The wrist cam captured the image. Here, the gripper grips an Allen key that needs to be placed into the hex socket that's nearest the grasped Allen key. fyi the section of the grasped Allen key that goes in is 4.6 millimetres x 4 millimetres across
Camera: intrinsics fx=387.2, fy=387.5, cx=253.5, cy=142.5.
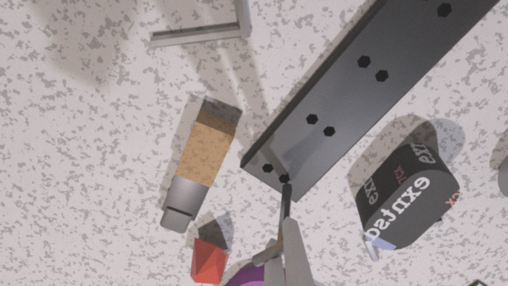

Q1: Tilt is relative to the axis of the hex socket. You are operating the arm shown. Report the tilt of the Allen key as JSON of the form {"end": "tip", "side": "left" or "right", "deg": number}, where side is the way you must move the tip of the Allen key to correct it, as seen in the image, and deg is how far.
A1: {"end": "tip", "side": "left", "deg": 4}

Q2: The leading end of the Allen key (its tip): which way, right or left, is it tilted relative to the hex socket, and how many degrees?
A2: Right, 4°

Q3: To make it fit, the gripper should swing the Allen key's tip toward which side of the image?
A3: Left

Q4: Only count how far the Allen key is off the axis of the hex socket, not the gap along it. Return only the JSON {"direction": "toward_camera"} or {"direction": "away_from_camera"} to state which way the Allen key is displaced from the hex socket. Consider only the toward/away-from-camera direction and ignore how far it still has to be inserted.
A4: {"direction": "away_from_camera"}

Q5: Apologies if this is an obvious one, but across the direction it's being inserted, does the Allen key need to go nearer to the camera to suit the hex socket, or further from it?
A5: nearer

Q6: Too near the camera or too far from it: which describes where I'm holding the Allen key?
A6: Too far from it.

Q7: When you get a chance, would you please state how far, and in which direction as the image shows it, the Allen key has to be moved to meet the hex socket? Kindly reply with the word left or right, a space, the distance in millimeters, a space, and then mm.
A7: left 1.3 mm
